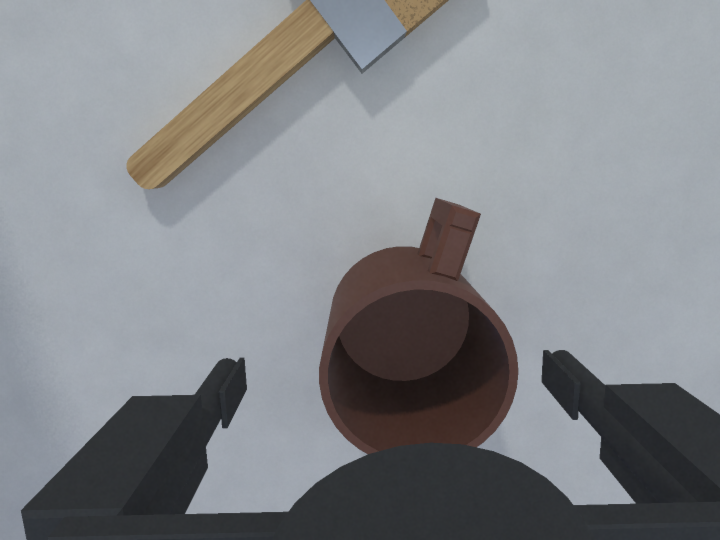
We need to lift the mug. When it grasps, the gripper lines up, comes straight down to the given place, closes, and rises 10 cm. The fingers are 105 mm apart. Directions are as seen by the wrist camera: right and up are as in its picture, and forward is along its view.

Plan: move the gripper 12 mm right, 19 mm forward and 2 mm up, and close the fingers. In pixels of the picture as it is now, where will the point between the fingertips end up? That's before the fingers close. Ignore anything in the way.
[420, 355]

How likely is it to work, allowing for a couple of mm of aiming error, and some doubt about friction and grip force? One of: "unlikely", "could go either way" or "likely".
likely

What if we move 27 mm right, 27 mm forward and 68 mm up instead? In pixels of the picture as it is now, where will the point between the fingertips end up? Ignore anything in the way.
[455, 189]

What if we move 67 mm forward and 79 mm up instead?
[384, 181]

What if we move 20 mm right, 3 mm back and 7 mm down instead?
[451, 390]

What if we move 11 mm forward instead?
[393, 363]

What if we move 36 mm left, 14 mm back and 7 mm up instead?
[286, 357]

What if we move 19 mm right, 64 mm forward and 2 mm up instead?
[423, 339]

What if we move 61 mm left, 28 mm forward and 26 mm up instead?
[240, 292]

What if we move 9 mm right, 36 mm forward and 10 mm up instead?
[409, 329]
